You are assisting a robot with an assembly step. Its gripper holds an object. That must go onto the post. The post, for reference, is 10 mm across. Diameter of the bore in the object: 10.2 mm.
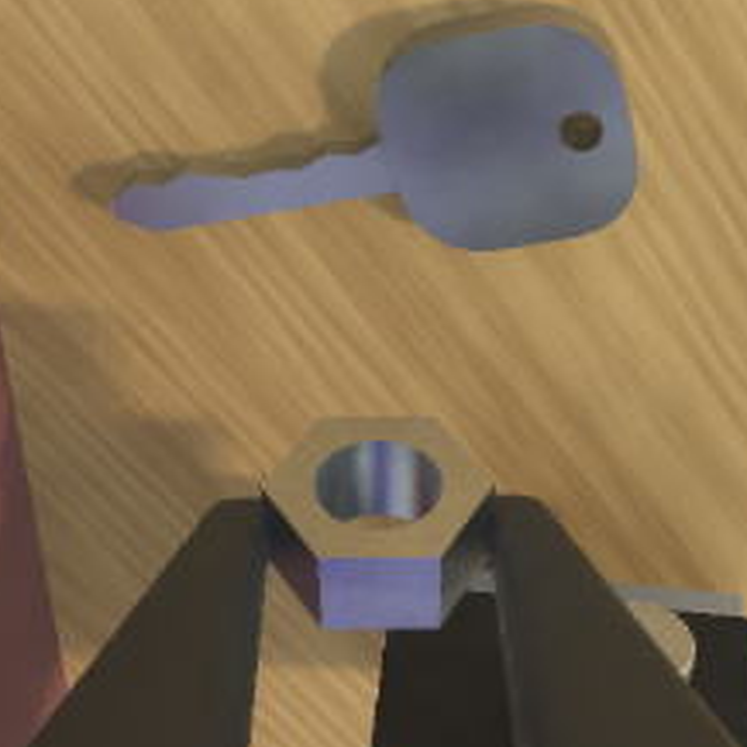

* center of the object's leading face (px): [379, 558]
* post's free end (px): [640, 640]
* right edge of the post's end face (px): [695, 648]
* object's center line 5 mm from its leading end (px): [379, 515]
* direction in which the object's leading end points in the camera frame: [-0.05, 0.68, 0.73]
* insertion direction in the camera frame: [-0.09, 0.66, 0.74]
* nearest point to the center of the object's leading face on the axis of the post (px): [653, 586]
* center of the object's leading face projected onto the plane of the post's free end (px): [377, 613]
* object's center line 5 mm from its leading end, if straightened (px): [381, 516]
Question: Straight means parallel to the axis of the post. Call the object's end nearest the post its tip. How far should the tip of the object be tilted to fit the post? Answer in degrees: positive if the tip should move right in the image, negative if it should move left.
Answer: -2°
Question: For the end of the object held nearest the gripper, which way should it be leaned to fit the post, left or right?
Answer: right
